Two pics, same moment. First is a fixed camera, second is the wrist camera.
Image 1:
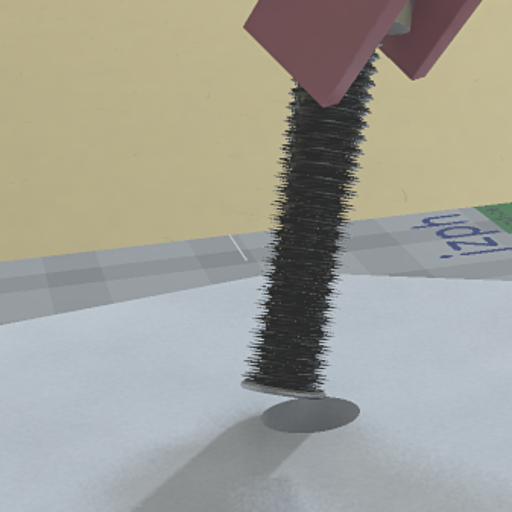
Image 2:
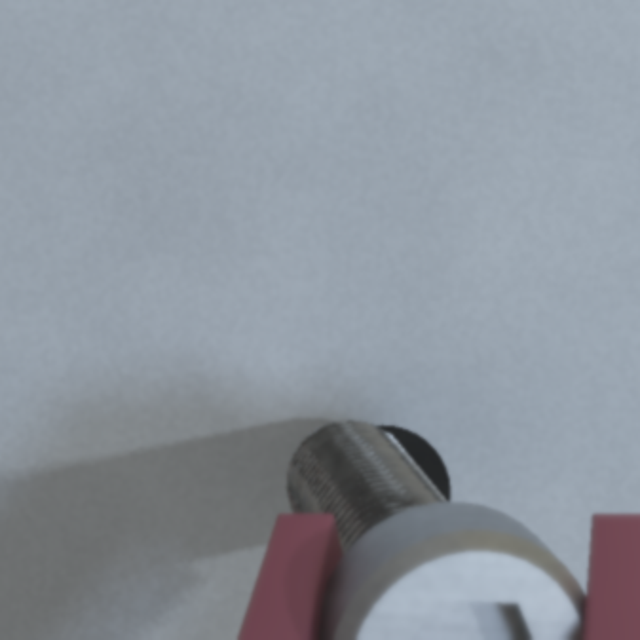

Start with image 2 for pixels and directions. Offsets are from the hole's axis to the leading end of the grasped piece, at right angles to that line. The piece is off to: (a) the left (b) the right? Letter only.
a
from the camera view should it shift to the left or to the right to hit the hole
to the right
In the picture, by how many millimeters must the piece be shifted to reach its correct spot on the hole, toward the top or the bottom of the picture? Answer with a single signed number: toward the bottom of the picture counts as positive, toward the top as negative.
+2 mm
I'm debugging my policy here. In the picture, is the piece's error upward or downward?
Upward
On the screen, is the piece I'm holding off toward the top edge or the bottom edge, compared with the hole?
top
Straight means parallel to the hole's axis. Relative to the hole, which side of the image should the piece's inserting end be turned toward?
Right
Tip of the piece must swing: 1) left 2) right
2
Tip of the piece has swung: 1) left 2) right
1
